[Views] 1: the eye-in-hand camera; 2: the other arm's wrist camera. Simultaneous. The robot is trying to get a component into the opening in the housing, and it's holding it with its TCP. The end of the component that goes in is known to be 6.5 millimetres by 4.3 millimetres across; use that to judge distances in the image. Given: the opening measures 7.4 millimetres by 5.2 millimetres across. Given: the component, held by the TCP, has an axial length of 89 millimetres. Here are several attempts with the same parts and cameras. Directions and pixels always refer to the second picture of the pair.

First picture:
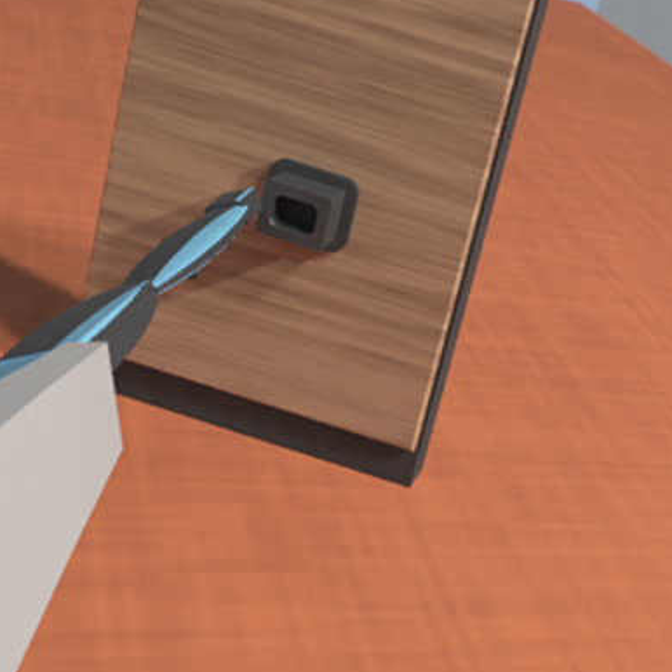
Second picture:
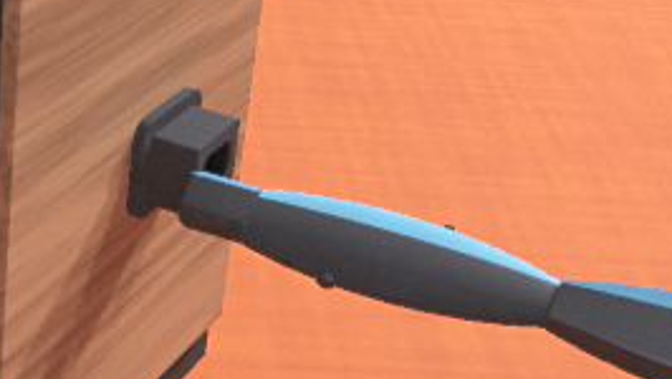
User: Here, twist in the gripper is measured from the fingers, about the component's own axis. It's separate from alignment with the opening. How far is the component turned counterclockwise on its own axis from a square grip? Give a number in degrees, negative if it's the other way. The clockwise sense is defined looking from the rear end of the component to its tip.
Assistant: 12
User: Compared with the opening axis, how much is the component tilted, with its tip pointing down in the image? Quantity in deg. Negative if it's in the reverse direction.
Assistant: 2
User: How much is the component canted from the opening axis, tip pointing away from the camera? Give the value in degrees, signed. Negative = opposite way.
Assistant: -5
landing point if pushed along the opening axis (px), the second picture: (183, 196)

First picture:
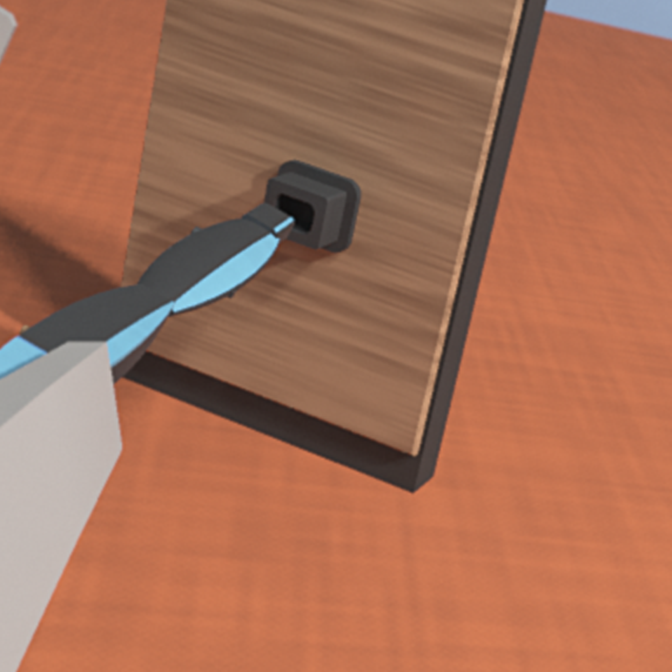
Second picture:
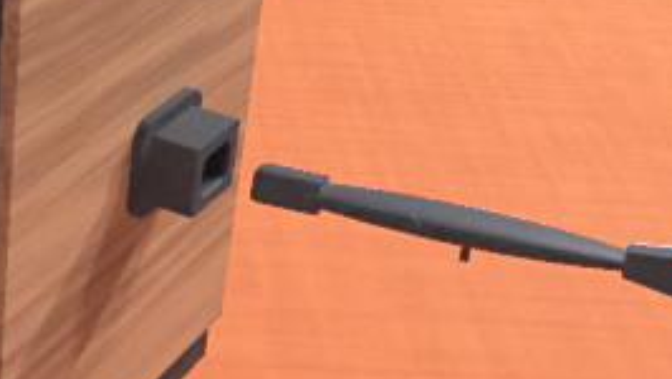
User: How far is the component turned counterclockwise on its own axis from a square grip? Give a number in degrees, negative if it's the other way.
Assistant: -31
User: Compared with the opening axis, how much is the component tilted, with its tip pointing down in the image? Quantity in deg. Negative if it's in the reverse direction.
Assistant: 6
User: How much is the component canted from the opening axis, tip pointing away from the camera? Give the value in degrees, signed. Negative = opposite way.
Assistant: -10
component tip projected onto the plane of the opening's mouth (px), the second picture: (215, 168)

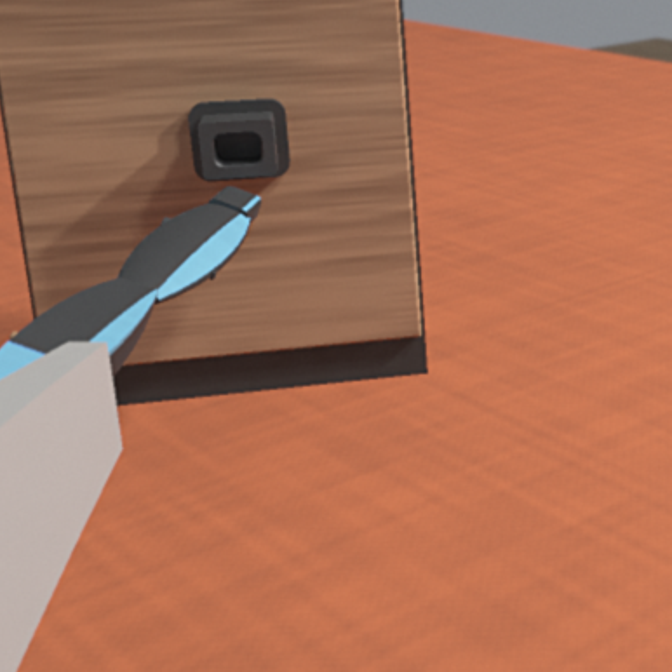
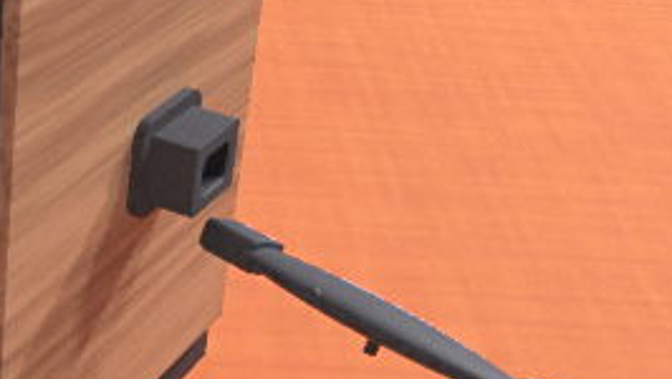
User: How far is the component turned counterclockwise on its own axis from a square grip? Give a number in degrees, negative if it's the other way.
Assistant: -22
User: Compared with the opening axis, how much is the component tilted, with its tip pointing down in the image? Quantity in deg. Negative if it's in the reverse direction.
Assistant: -8
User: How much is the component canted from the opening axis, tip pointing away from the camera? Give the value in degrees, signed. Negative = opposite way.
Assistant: 13
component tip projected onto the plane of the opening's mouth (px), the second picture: (208, 229)
